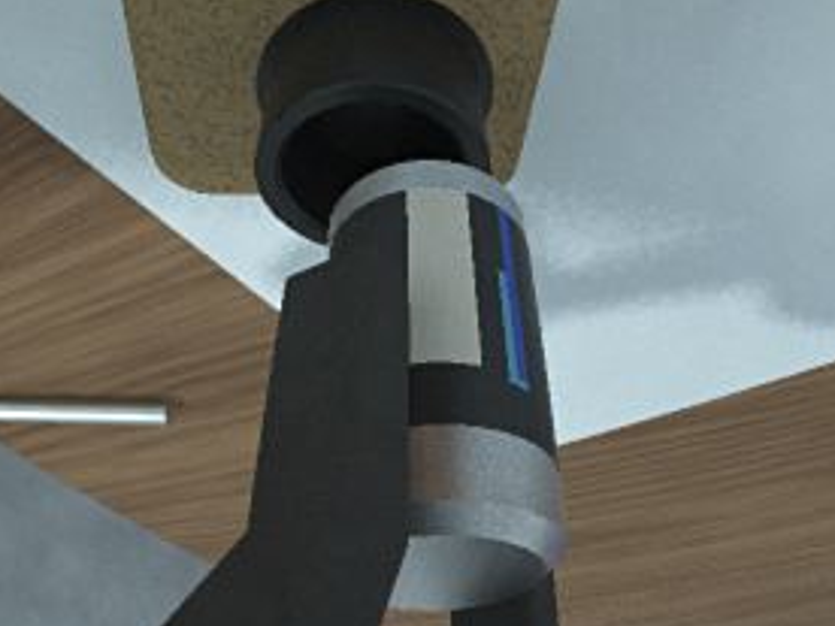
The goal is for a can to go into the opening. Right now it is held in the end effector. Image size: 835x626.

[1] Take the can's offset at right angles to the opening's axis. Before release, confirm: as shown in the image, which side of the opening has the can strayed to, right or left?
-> Right

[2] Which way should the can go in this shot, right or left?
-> It should go left.

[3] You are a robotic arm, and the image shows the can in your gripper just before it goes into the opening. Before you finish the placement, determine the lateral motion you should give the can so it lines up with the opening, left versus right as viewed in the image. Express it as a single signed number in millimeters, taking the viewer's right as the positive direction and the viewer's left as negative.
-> -6.7 mm

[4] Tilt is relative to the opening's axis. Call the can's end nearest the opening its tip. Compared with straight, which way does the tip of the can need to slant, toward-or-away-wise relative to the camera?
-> Toward the camera

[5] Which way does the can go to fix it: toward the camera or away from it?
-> Away from the camera, 3.7 mm.

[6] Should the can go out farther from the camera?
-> Yes
